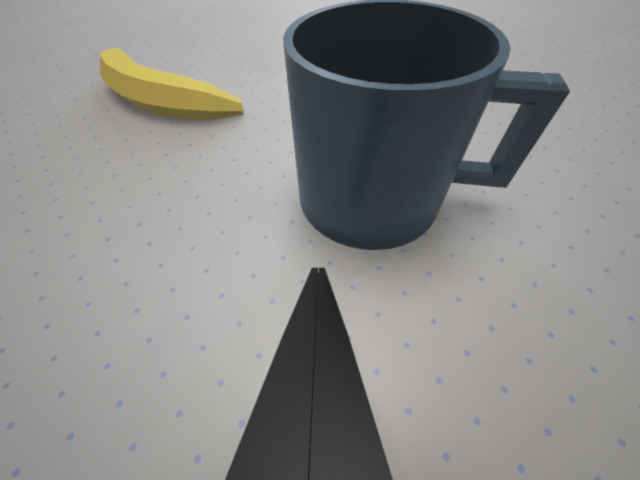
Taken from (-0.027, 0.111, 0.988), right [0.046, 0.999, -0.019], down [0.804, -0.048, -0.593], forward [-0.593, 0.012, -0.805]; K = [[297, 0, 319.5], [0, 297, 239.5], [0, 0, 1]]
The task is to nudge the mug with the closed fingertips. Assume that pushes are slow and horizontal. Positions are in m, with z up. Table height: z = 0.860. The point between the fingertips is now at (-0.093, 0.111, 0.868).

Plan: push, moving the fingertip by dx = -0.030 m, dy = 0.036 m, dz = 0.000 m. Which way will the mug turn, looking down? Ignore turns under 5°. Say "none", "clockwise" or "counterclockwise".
counterclockwise
